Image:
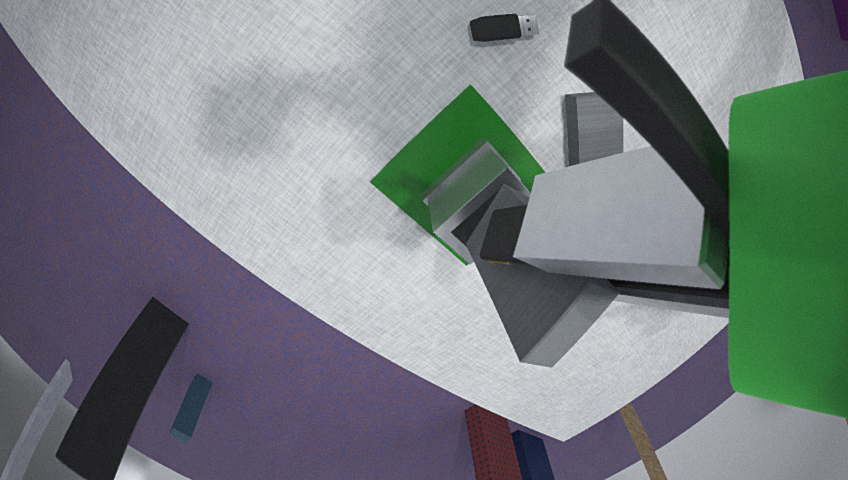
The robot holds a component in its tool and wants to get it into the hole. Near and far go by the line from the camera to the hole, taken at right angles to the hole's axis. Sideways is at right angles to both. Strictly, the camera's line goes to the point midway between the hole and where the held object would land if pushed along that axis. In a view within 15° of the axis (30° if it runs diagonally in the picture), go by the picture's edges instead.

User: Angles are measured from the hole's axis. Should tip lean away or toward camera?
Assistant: away
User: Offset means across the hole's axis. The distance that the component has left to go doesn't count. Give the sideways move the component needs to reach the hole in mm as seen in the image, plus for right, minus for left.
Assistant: -3.2 mm
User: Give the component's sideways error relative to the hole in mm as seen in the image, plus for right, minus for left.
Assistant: +3.2 mm
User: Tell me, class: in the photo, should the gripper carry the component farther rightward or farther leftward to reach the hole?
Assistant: It should carry it farther leftward.
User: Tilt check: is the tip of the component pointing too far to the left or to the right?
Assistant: left
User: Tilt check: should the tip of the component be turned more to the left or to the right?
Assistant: right
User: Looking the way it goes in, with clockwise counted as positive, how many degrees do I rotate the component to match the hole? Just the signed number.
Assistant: +18
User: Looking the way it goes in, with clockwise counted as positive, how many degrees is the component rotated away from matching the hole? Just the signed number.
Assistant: -18
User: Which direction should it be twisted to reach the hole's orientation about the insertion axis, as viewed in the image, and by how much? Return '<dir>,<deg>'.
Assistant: clockwise,18
